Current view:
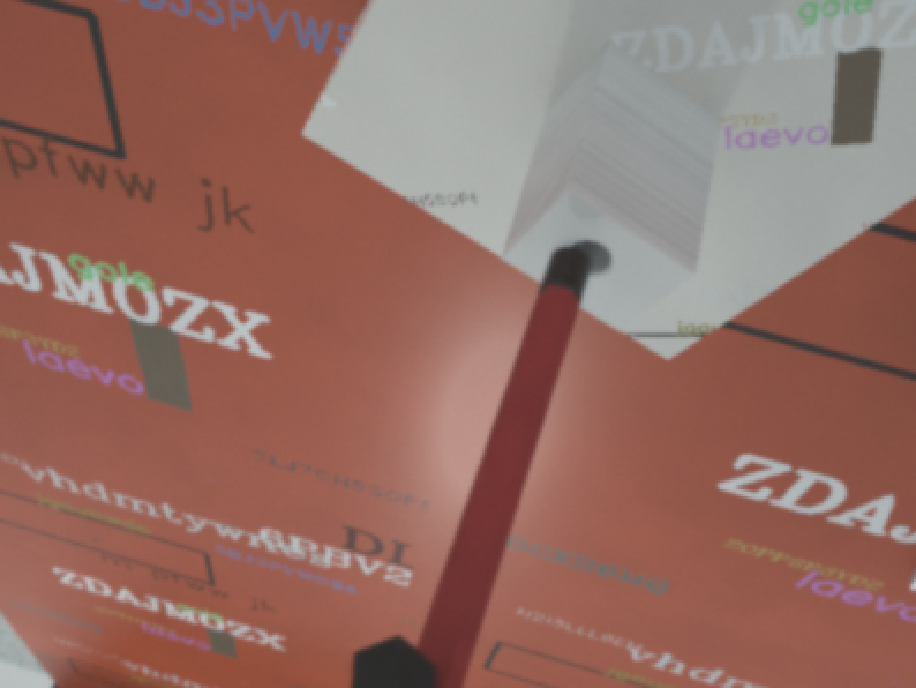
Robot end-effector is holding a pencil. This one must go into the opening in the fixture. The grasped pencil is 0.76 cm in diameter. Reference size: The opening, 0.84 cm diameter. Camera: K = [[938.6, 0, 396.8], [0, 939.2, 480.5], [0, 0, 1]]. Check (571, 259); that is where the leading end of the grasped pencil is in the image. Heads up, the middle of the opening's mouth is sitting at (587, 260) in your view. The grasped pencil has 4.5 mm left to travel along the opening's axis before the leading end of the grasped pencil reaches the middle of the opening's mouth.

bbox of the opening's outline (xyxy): [565, 242, 611, 276]
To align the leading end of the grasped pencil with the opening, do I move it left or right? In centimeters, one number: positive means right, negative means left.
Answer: +0.3
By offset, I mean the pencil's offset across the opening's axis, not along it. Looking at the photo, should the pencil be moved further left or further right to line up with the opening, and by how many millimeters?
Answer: Further right, 3 mm
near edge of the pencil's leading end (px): (574, 247)
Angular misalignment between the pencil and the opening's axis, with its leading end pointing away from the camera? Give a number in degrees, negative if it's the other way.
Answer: +2
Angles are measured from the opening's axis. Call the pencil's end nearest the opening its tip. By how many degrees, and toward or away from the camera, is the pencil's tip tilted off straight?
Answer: 2 degrees, away from the camera.
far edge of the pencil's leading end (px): (569, 270)
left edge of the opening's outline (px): (565, 255)
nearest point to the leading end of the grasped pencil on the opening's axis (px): (583, 277)
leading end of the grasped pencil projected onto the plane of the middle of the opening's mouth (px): (576, 241)
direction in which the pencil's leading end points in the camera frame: [0.32, -0.80, 0.51]
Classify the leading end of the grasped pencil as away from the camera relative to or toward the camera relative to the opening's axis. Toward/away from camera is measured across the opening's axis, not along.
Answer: toward
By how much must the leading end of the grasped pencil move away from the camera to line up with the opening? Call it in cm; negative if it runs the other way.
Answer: +0.4
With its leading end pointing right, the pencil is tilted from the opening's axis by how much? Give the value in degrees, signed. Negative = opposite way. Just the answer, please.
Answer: +3
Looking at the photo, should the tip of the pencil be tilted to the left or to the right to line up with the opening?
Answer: To the left.
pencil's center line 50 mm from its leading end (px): (498, 485)
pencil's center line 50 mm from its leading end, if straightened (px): (511, 494)
